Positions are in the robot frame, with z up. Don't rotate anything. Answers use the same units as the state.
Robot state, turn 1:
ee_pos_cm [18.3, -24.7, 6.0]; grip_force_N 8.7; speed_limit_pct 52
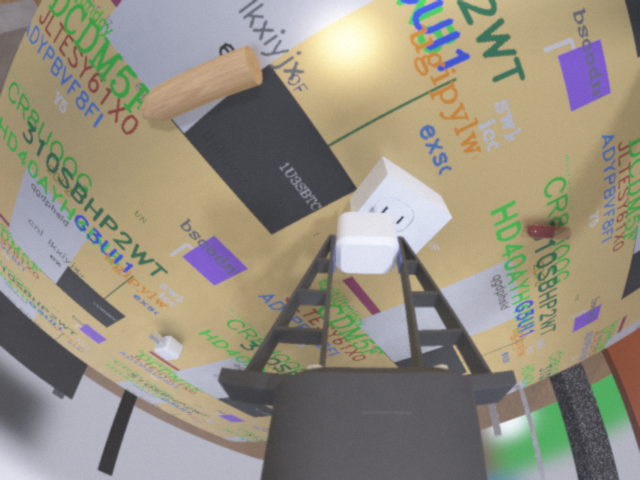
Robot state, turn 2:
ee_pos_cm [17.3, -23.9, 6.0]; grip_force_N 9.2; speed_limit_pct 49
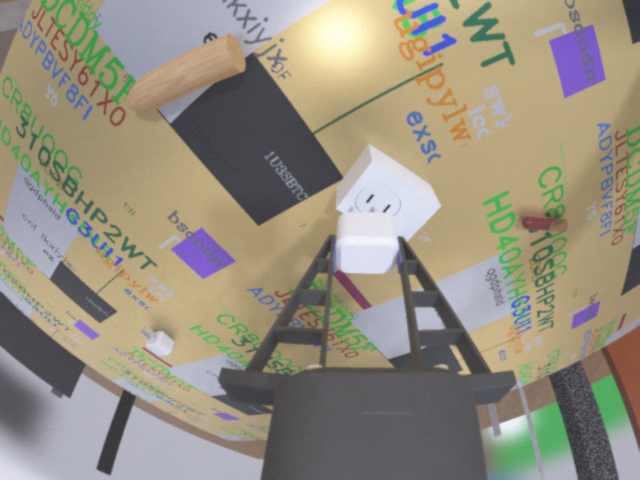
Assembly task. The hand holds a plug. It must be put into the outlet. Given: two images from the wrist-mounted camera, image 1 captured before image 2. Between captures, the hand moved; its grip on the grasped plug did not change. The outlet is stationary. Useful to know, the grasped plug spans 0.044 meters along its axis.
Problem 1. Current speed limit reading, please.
49%

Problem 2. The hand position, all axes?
[17.3, -23.9, 6.0]

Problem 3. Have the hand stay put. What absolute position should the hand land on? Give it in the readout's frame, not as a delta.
[17.3, -23.9, 6.0]

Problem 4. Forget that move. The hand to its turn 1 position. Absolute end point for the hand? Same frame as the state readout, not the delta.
[18.3, -24.7, 6.0]
